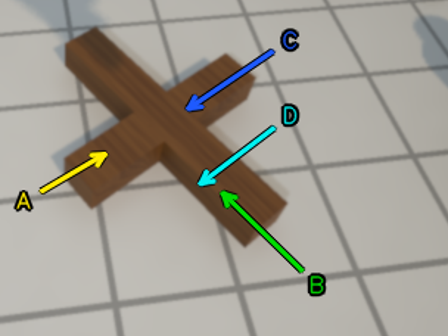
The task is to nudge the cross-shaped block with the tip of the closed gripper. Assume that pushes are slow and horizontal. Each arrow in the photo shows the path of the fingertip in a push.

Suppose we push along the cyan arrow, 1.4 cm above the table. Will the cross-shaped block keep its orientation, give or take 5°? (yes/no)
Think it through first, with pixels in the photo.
The push goes from (273, 128) to (200, 183).
In the photo, it goes mostly left.
The center of mass is at (162, 126). Projected to the push's height, it's at (163, 122).
The push's line passes below the center of mass.
Pushing left, below the center of mass, turns it clockwise.
Answer: no
